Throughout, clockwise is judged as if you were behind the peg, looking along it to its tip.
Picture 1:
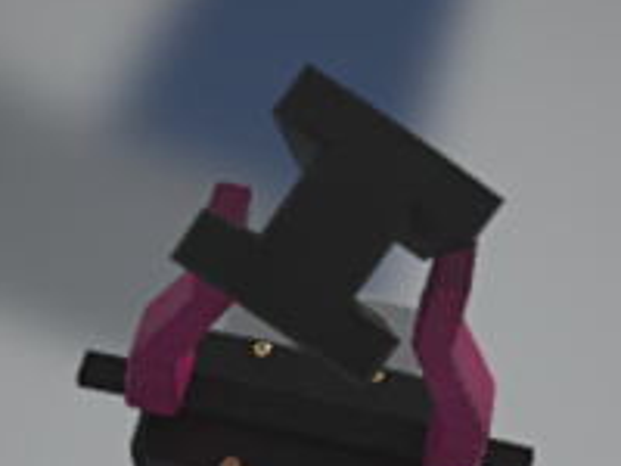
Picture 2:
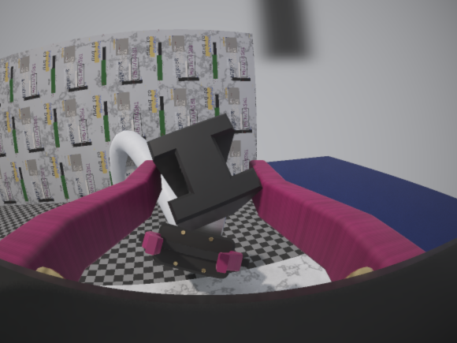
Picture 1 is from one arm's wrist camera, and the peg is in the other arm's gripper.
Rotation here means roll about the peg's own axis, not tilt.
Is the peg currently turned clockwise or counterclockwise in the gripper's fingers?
Counterclockwise

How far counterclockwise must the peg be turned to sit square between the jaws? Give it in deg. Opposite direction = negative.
-22
